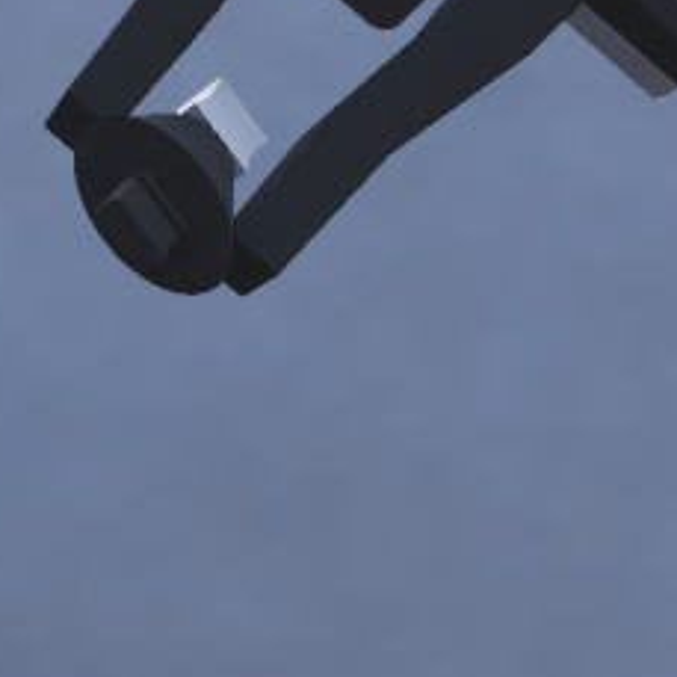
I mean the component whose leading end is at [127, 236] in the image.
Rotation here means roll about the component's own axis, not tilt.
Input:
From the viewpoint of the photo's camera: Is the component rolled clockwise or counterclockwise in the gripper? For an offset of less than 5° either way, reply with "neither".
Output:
Clockwise
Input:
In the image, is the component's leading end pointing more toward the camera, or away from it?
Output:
Toward
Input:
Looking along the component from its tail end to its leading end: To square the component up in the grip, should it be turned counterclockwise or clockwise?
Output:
Clockwise
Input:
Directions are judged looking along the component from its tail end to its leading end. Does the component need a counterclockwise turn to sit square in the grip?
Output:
No
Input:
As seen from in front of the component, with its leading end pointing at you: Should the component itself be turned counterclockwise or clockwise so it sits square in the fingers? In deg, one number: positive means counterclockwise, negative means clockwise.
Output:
12
